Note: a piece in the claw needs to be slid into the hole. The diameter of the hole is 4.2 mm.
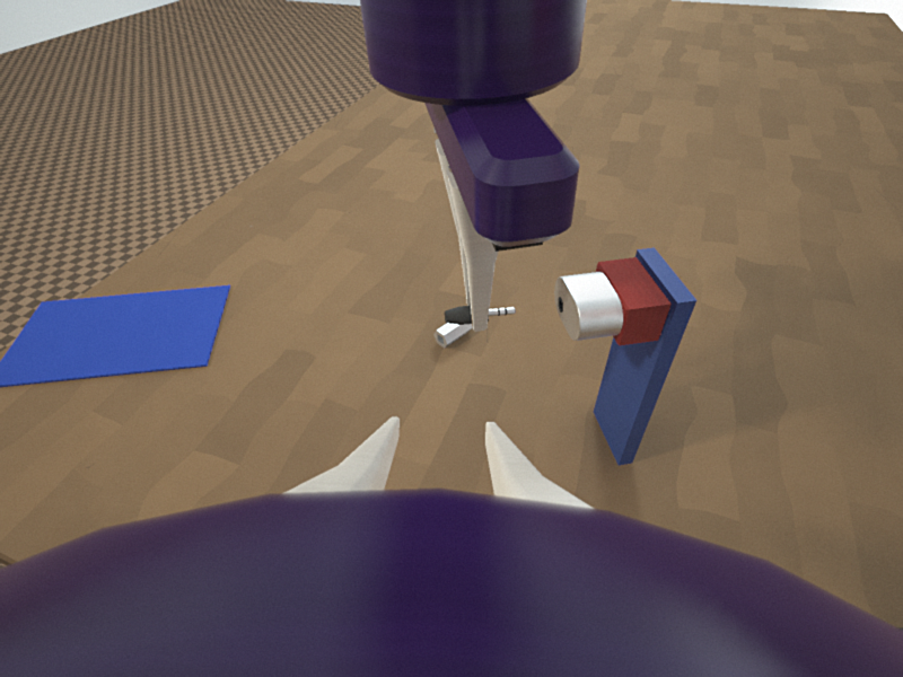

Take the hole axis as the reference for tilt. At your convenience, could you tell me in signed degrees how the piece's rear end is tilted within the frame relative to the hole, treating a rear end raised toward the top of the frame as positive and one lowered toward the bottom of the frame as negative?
+2°

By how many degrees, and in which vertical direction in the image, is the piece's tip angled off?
2° down

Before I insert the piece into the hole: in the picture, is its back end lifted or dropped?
Lifted
